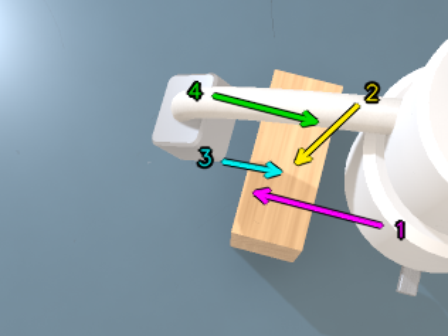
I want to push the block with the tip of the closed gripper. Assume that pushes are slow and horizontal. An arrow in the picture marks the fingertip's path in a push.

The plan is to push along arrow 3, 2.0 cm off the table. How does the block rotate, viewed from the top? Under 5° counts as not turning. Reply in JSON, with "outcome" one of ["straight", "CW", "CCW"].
{"outcome": "straight"}

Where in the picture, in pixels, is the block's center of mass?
[284, 169]

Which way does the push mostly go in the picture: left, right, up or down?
right
